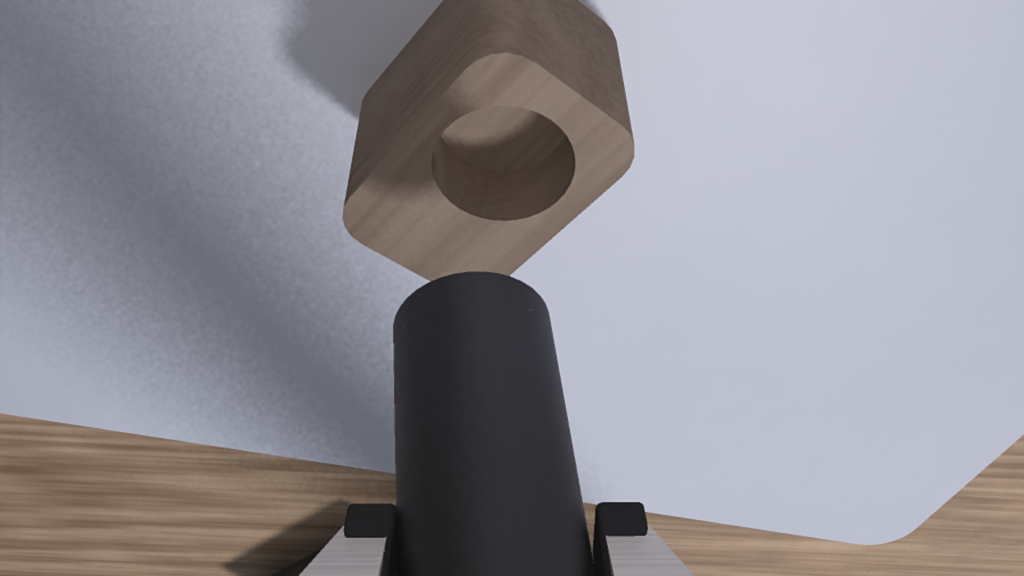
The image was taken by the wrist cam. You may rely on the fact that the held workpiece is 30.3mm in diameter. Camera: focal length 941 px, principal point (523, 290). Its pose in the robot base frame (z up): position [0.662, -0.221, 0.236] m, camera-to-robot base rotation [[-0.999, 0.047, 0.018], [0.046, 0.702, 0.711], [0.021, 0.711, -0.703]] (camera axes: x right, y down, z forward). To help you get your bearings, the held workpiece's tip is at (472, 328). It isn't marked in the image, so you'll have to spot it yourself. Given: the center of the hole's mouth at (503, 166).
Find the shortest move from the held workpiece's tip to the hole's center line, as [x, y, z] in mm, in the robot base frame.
[-6.9, -8.9, 0.0]
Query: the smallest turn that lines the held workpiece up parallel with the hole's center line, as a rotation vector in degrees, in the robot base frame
[0, 5, 0]
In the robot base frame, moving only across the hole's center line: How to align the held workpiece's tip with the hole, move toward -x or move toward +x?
-x
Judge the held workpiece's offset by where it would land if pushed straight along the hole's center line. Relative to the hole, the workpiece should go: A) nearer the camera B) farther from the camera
A
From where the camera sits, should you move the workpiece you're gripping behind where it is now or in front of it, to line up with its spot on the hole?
In front
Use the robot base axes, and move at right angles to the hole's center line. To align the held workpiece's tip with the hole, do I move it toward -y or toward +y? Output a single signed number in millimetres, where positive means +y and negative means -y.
-8.9
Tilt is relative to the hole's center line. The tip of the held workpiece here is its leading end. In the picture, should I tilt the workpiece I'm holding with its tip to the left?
No
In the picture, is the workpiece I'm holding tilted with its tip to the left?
Yes
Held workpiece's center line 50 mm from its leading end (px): (494, 563)
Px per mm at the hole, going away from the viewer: 3.7
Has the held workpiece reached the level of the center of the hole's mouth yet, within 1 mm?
No
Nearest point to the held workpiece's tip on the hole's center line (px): (504, 294)
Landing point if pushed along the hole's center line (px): (475, 200)
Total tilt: 5.1 degrees
